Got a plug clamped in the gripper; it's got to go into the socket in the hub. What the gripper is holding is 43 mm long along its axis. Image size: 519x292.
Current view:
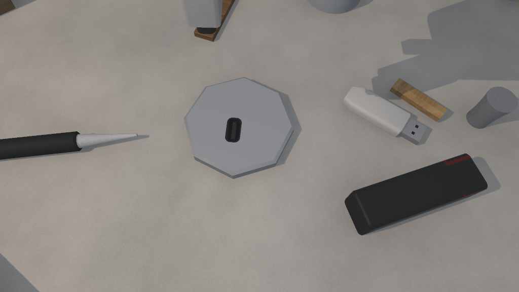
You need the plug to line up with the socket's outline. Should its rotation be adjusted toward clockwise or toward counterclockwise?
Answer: It should be adjusted toward clockwise.
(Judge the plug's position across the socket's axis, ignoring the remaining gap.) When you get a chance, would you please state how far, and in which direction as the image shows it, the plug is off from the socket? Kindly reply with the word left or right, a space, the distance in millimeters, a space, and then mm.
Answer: left 4.9 mm
